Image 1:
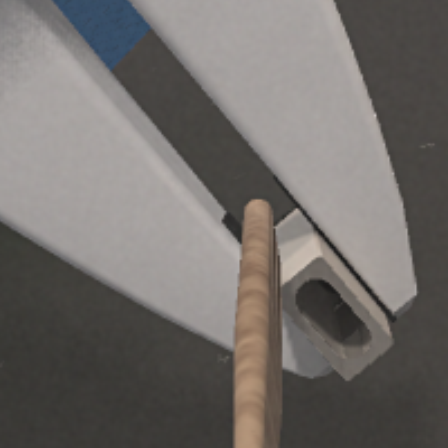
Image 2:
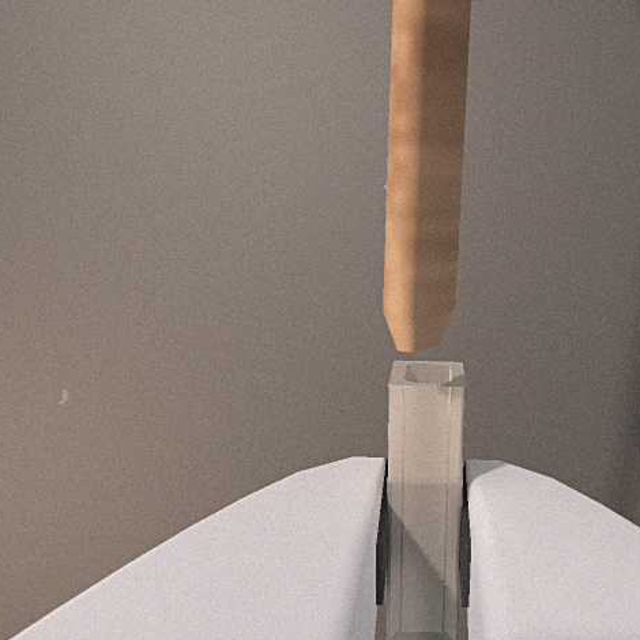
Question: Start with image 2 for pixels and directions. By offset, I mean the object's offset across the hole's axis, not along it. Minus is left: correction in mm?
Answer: 1.0 mm
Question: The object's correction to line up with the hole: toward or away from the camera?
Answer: Away
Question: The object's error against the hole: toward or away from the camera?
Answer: Toward
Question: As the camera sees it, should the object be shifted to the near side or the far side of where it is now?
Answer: the far side
